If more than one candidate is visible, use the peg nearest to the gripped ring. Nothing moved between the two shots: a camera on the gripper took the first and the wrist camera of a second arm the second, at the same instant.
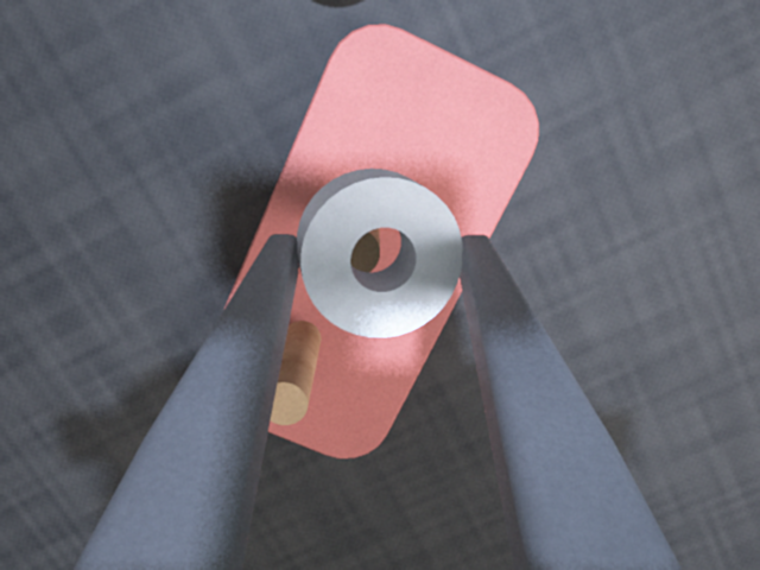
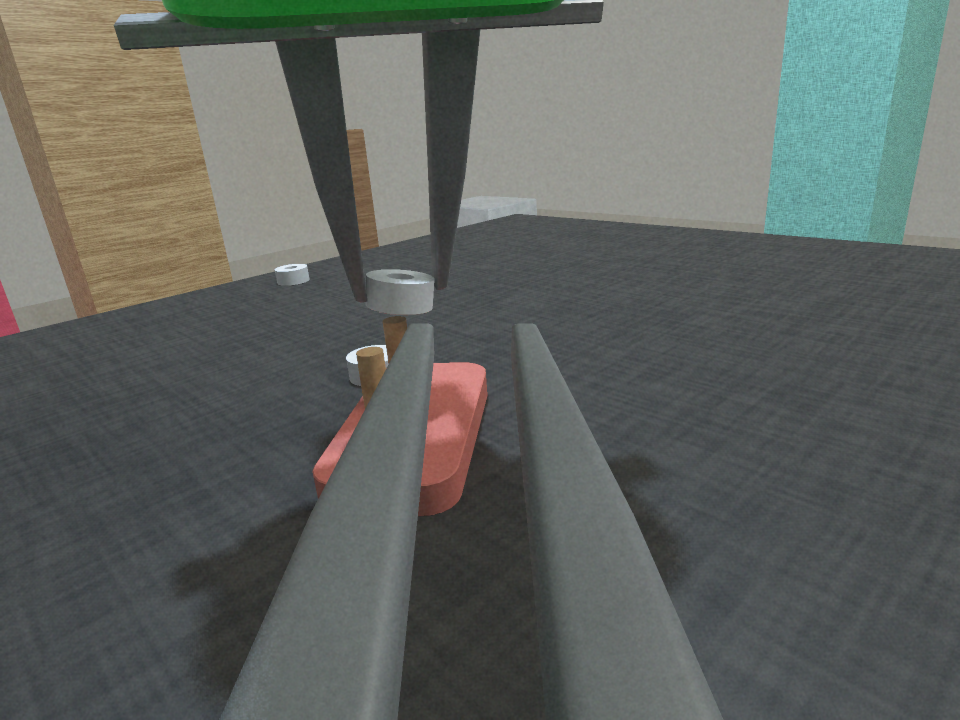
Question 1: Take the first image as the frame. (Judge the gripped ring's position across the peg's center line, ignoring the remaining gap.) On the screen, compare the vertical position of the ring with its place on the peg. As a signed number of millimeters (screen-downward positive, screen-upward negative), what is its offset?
-2.6 mm
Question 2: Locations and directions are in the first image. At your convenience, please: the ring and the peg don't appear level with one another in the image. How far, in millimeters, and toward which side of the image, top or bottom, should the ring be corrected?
Toward the bottom, 2.6 mm
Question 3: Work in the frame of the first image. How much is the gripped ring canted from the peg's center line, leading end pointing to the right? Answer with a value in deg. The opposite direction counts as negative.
-10
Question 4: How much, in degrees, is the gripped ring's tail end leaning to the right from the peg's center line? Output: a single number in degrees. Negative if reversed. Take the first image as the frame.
+10
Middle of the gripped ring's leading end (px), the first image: (371,243)
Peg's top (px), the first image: (355,252)
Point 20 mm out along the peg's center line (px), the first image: (351,286)
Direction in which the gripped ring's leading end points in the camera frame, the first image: [-0.18, -0.28, 0.94]
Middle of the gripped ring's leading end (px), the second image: (399,306)
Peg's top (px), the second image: (394,319)
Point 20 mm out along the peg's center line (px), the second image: (387,266)
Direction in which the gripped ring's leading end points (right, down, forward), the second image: [-0.09, 0.94, 0.34]
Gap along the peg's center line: 3.9 mm
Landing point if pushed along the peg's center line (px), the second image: (400,316)
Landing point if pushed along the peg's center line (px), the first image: (371,237)
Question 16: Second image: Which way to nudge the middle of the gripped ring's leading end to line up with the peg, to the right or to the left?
Left
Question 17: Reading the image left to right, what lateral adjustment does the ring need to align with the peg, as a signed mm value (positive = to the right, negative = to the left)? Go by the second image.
-2.4 mm
